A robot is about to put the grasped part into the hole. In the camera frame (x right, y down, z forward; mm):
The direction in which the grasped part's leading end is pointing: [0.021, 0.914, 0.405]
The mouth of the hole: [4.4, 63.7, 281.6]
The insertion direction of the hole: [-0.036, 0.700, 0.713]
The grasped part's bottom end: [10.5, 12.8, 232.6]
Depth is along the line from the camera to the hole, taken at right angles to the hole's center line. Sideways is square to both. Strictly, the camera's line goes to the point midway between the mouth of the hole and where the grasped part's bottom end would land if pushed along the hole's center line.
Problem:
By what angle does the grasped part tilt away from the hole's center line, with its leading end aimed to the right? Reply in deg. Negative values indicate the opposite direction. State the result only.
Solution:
5.2
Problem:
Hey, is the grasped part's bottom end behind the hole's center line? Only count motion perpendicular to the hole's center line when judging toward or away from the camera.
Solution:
yes
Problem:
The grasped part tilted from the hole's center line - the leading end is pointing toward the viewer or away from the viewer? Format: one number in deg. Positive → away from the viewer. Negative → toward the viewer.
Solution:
-21.3
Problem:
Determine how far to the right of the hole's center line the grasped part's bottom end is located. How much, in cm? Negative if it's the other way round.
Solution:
0.34
